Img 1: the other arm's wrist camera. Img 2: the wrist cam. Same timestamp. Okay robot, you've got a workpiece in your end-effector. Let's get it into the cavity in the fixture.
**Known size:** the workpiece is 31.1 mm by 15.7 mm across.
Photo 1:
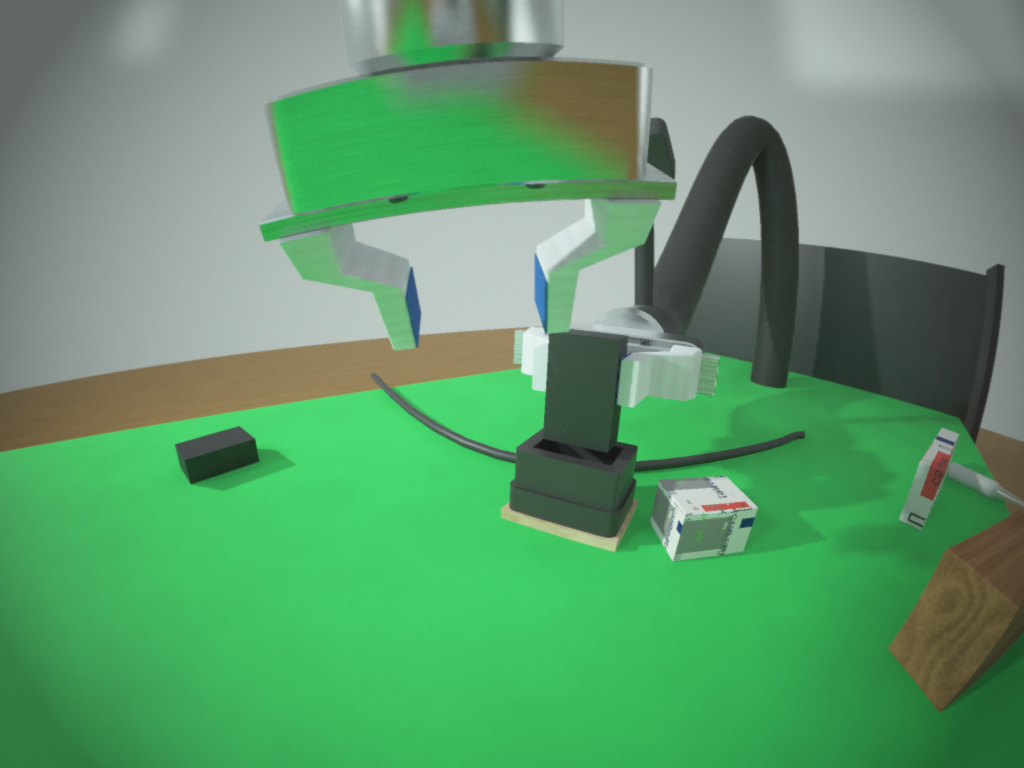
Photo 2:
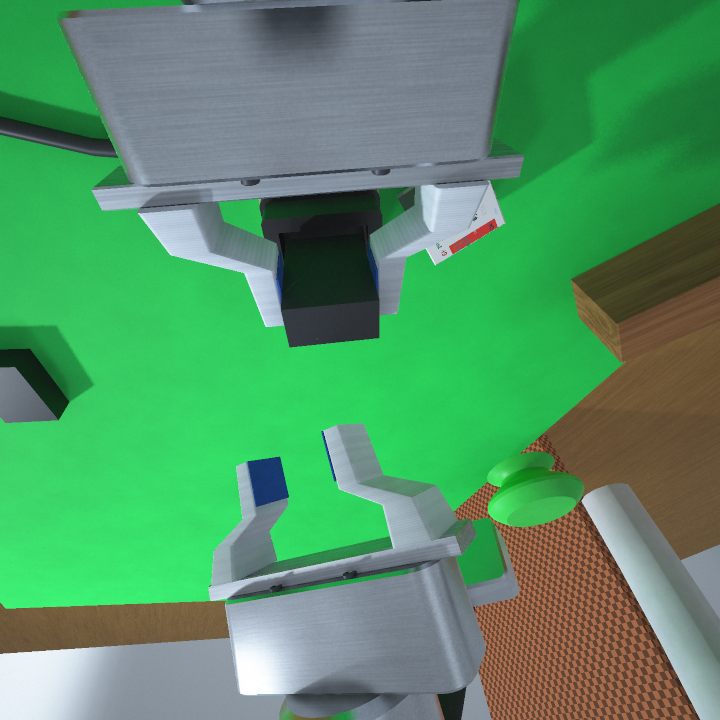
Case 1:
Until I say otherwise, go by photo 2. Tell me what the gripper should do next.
It's lined up and straight, so guide it straight in.

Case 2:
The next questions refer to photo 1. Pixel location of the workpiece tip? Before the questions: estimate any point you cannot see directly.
(580, 439)

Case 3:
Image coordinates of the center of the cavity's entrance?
(579, 447)

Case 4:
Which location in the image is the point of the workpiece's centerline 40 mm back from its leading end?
(587, 353)

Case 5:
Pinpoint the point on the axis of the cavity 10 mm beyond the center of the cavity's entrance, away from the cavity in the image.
(581, 427)

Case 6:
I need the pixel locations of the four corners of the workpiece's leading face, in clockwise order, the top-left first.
(542, 438), (555, 428), (617, 440), (608, 452)

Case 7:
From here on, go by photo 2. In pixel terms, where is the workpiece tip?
(325, 254)

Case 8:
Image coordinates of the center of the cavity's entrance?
(326, 253)

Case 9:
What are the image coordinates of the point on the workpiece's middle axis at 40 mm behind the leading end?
(331, 309)

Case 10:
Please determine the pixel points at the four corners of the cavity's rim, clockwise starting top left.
(278, 233), (367, 225), (368, 272), (287, 279)

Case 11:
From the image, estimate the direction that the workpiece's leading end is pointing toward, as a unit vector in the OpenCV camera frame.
[-0.12, -0.69, 0.72]

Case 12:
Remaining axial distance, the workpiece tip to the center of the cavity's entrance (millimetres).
3.4 mm

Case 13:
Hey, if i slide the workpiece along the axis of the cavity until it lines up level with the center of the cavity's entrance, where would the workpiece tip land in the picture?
(325, 250)

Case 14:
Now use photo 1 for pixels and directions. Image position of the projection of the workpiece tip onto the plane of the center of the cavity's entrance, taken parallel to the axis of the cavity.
(579, 446)

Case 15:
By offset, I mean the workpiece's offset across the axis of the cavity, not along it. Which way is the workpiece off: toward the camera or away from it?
Away from the camera, 1.6 mm.

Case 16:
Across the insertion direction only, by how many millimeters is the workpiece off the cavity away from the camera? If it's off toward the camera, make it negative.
+1.6 mm
